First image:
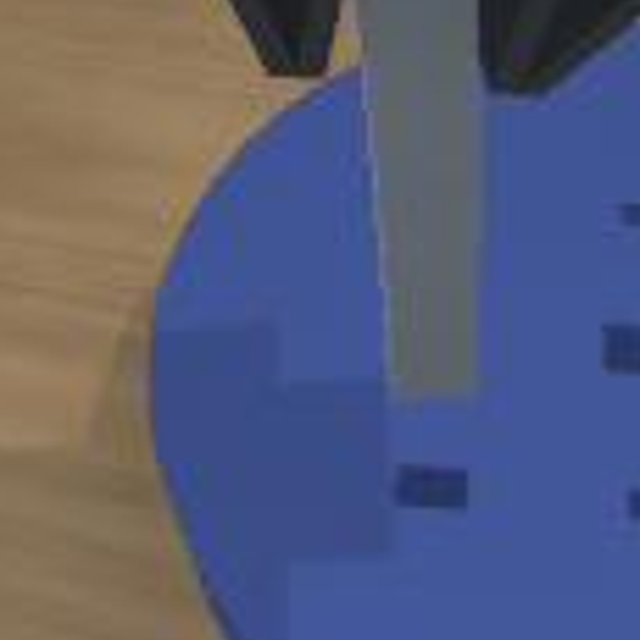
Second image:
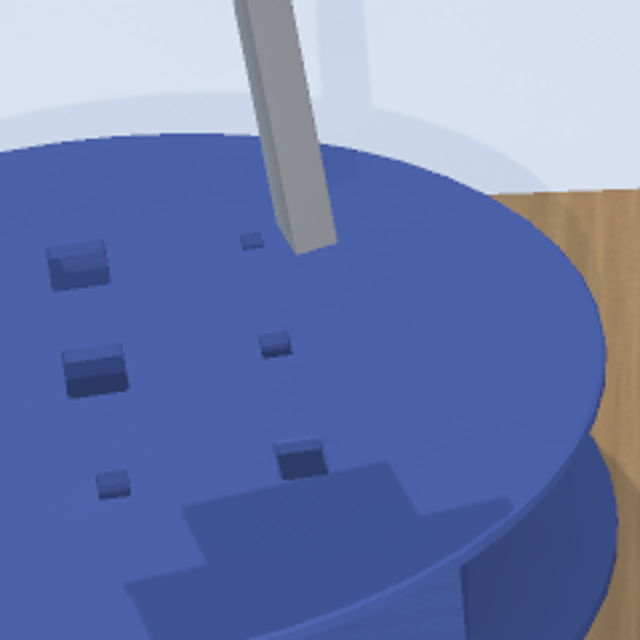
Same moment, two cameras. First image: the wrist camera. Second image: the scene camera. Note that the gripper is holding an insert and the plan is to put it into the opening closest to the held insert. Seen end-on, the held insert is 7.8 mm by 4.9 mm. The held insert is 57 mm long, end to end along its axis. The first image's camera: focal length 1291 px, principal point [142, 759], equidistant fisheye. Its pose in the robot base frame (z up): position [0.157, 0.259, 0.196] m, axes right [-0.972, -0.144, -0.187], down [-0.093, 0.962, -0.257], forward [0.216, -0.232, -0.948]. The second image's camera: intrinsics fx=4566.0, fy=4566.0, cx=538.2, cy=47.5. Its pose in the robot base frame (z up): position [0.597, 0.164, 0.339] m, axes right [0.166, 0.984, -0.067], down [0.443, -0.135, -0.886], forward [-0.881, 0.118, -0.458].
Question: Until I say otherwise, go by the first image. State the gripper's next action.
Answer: Swing the insert's upper end 5° closer to the camera, pivoting on its leading end. Turn it 9° clockwise, as seen from its upper end. Move the insert 0.32 cm farther from the camera. Then guide it straight in.
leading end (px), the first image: [432, 377]
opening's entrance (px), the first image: [431, 486]
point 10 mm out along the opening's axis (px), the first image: [433, 444]
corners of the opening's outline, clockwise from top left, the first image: [397, 463], [468, 469], [465, 509], [394, 503]
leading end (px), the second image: [307, 232]
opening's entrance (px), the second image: [301, 457]
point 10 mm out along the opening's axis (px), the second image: [293, 381]
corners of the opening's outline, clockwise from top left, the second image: [274, 442], [319, 435], [328, 472], [282, 479]
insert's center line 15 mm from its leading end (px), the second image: [284, 116]
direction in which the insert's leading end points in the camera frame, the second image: [0.14, 0.86, 0.49]
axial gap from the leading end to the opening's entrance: 2.89 cm
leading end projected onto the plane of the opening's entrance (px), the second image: [330, 453]
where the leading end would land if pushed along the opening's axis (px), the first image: [428, 511]
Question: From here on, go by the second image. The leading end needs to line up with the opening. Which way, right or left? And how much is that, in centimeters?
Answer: 0.33 cm left
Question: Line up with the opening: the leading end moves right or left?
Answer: left
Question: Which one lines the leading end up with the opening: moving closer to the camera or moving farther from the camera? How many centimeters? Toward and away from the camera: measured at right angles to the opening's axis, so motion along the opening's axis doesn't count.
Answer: 0.00 cm
